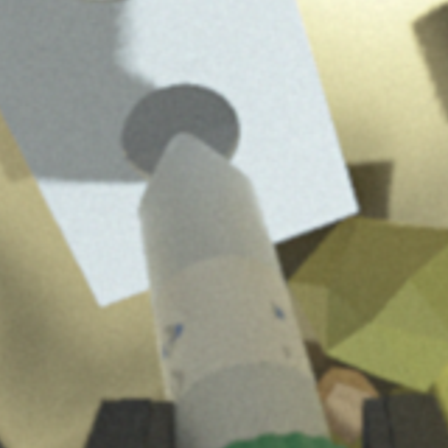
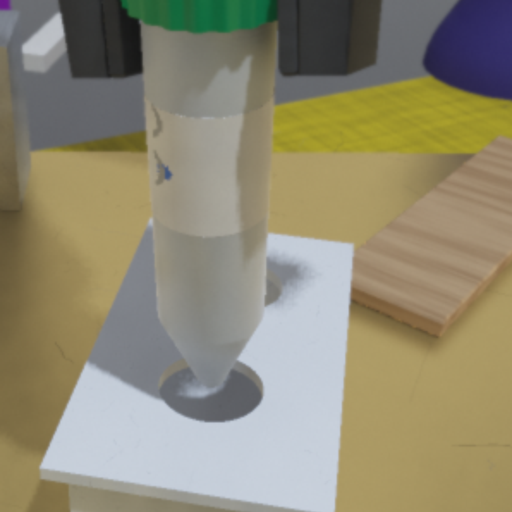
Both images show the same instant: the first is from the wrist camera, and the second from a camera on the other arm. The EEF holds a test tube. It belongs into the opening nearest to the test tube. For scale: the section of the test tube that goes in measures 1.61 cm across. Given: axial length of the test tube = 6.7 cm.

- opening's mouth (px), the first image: (181,137)
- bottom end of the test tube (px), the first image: (183,144)
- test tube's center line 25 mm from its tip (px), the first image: (210,261)
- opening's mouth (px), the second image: (211,386)
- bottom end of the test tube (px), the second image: (211,379)
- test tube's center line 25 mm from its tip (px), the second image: (210,251)
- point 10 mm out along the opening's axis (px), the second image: (214,337)
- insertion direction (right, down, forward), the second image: [-0.05, 0.78, 0.63]
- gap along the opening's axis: 1.8 mm
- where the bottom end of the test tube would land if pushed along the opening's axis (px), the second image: (210,387)
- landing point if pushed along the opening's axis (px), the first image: (181,138)
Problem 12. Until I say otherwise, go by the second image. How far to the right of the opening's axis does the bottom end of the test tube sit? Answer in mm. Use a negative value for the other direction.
-0.1
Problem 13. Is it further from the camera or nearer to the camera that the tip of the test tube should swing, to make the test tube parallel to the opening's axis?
nearer
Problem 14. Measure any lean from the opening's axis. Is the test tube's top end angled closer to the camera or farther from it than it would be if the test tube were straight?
It's angled closer to the camera.
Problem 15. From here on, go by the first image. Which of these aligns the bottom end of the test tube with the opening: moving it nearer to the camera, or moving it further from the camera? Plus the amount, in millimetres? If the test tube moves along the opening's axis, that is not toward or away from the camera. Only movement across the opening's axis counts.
0.2 mm nearer
